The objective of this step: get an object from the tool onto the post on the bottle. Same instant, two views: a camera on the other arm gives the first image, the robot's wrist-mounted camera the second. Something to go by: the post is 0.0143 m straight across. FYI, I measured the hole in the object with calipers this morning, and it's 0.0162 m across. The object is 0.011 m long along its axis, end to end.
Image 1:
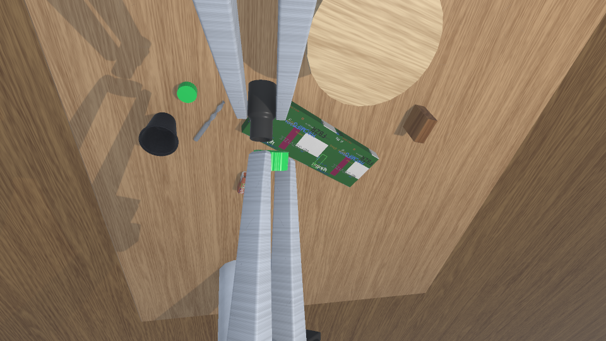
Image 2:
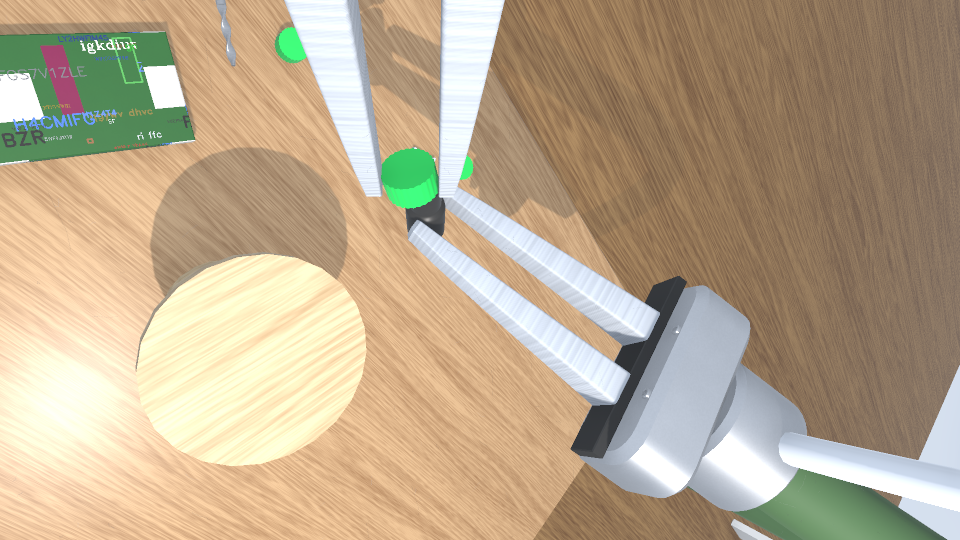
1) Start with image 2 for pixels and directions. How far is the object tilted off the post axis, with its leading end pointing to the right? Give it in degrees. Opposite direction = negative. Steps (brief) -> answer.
Leading end at (413, 187)
10 mm back along its center line: (407, 170)
If it were straight, that would be at (412, 173)
The difference has a component of 4.5 px to the left
At about 2.57 px/mm, that's 4.5 / 2.57 = 1.8 mm
Its back end leans asin(1.8 / 10) = 10° that way, so its leading end points to the right
Answer: 10
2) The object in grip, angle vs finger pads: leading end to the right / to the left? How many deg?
right, 11°
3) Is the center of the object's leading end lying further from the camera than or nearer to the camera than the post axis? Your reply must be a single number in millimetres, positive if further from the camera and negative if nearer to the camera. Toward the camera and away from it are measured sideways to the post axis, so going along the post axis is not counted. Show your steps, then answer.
Image 2: leading end at (413, 187), post at (424, 187)
Image 1: leading end at (271, 151), post at (261, 139)
Let g be the gap along the axis, d the offset away from image 2's camera, and s the offset to the right in image 2
s ≈ -4.7 mm
In image 2 it looks -0.2 mm out along the axis: 0.54 g + 0.84 d + 0.02 s = -0.2
In image 1 it looks 7.0 mm out along the axis: 0.97 g + 0.14 d - 0.17 s = 7.0
Solving: g = 7.1 mm, d = -4.7 mm
Answer: -4.7
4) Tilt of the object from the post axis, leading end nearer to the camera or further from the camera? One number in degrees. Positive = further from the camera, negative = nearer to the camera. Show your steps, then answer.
If it were straight, the object would be seen about 33° from end-on
It's seen about 44° from end-on
Its back end leans 44 - 33 = 11° further from the camera, so its leading end points nearer to the camera
Answer: -11
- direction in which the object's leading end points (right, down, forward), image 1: [0.07, -0.99, -0.11]
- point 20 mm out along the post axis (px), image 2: (424, 158)
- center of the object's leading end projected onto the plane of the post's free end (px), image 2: (414, 196)
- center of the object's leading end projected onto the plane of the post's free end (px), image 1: (271, 140)
